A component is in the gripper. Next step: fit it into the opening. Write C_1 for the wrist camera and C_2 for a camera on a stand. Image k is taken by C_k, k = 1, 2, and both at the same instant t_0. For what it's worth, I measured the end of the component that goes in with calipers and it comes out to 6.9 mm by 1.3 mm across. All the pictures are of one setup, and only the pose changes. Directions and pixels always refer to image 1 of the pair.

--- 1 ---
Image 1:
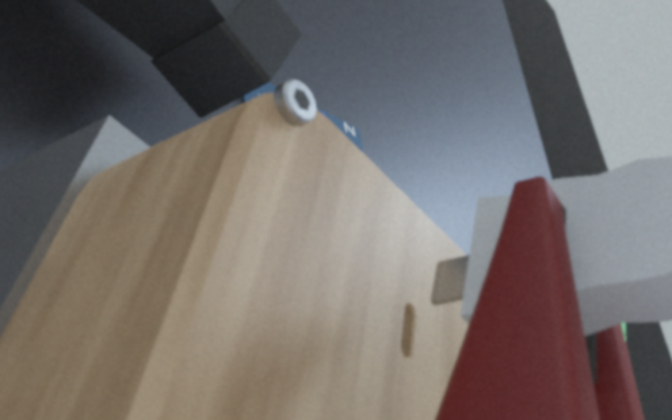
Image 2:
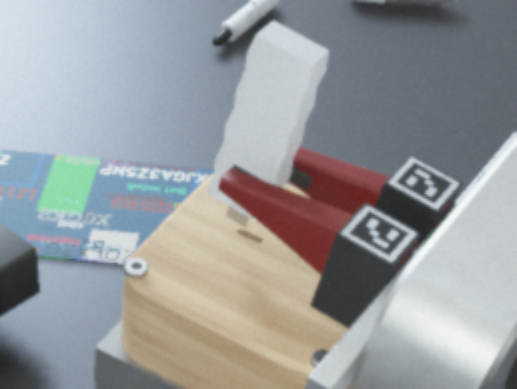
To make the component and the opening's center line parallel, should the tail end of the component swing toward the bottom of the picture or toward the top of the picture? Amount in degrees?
Up, 8°
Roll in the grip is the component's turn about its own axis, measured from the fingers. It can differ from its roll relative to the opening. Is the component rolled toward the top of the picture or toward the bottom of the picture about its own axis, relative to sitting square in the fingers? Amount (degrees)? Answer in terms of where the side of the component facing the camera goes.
0°
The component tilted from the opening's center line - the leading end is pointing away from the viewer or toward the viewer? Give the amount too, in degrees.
0°
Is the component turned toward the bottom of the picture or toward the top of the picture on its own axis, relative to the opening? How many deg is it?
0°
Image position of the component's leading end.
(435, 283)

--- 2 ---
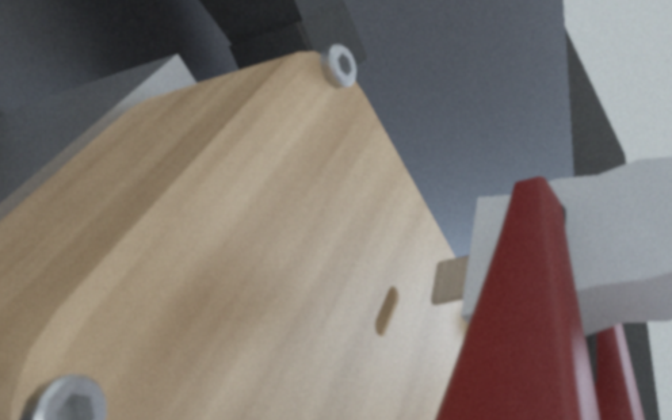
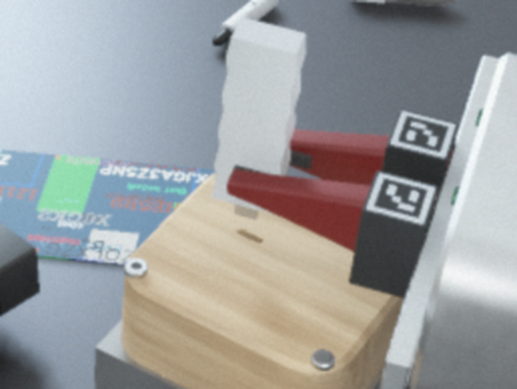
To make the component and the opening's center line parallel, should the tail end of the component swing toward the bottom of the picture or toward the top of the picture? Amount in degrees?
0°
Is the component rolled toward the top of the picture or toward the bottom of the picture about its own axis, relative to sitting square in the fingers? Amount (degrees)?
0°
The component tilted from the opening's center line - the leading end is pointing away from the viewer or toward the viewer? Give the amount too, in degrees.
0°
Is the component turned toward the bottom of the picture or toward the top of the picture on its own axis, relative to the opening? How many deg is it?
Down, 14°
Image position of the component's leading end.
(435, 283)
